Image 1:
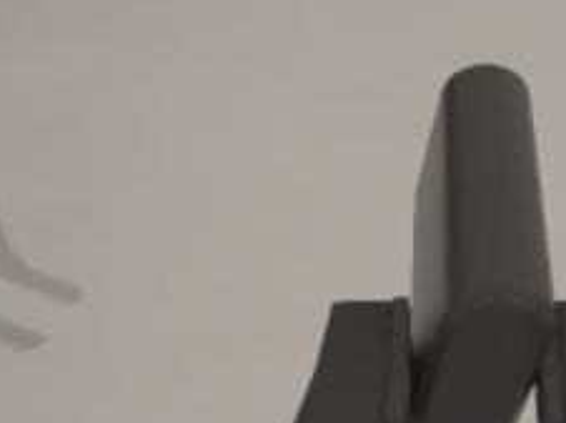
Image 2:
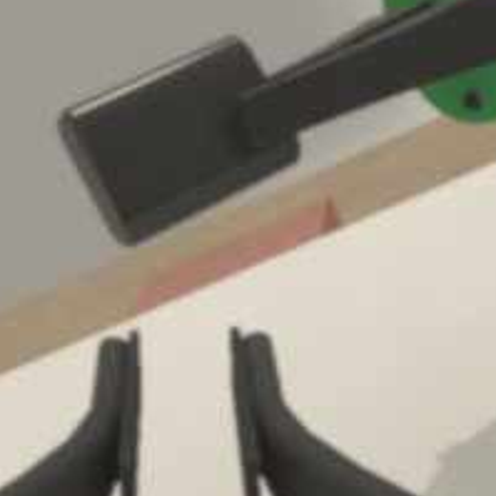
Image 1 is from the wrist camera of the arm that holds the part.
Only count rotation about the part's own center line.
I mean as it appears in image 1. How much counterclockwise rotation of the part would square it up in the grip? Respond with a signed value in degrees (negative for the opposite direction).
+12
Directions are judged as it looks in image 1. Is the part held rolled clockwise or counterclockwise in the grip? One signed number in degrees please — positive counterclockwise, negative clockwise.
-12
